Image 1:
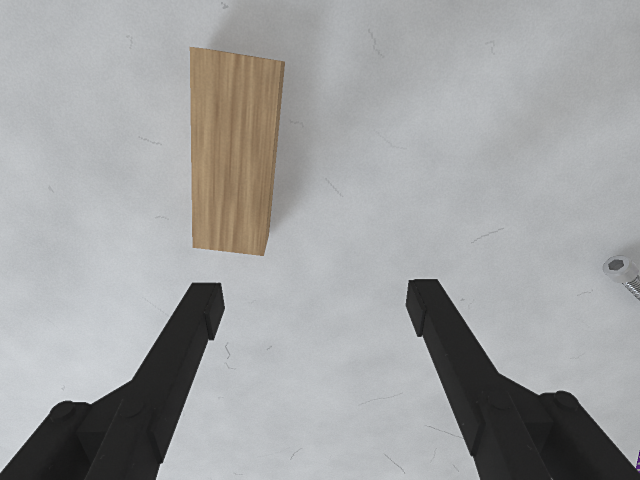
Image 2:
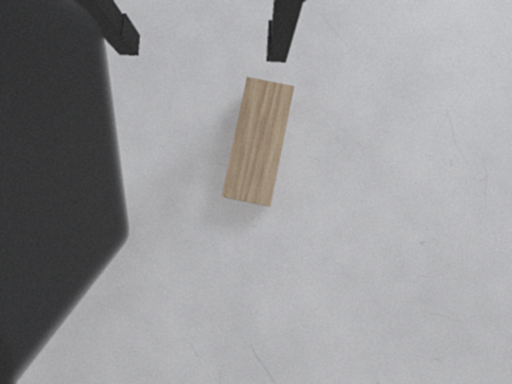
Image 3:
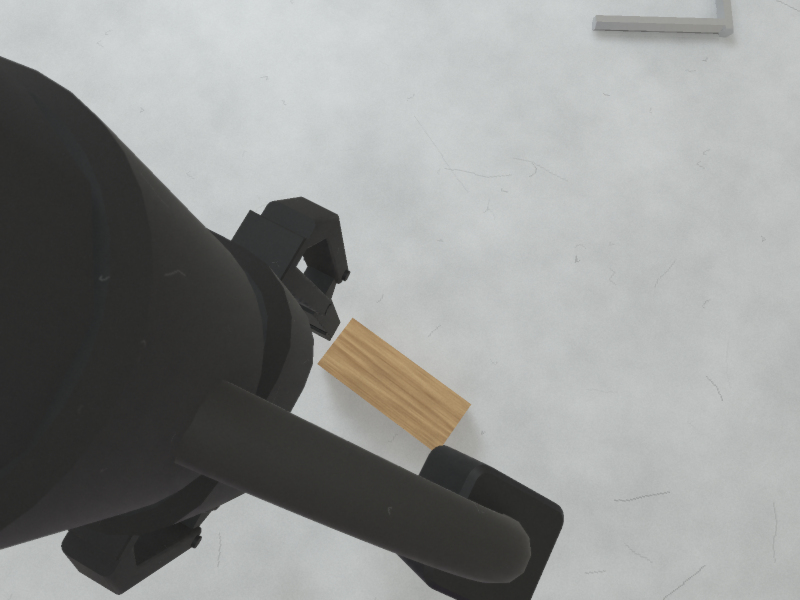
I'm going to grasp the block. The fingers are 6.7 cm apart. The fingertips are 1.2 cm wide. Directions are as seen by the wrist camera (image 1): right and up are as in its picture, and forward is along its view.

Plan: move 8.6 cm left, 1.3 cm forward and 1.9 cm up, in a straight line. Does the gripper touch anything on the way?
No.

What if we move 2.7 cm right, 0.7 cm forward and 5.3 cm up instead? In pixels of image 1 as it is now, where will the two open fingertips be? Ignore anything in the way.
(298, 155) and (472, 153)

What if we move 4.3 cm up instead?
(223, 176) and (406, 174)
